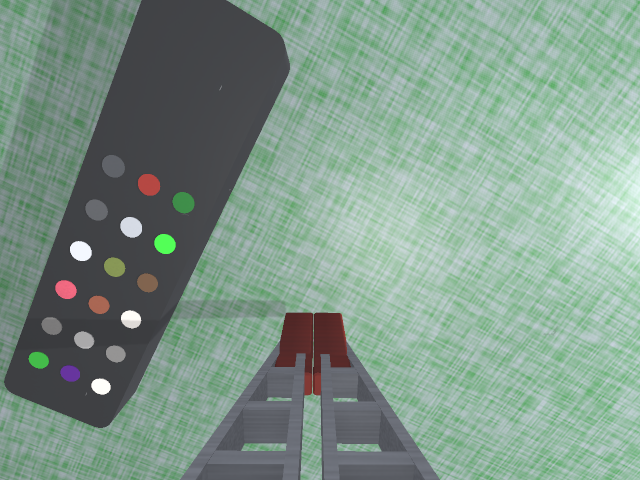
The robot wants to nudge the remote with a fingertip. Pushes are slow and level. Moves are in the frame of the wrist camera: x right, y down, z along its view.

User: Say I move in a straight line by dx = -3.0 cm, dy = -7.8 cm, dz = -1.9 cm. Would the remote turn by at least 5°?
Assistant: Yes
